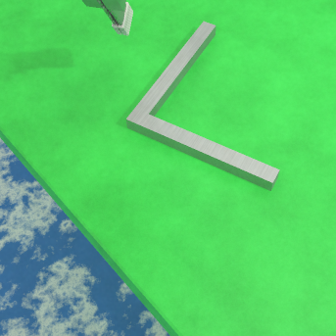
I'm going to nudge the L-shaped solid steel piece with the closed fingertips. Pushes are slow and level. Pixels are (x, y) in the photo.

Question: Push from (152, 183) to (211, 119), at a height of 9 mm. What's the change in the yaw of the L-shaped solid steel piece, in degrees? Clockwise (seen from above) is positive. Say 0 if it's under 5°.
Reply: -18
